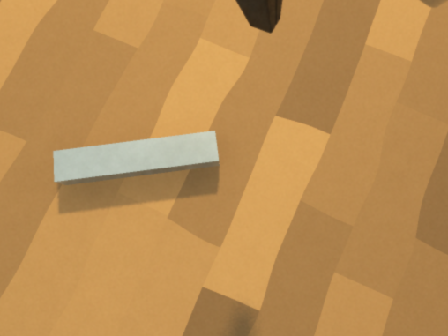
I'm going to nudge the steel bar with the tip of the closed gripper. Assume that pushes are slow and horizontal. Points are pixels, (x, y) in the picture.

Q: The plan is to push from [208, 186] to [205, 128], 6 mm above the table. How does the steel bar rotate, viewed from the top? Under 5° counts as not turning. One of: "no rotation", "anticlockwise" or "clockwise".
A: anticlockwise
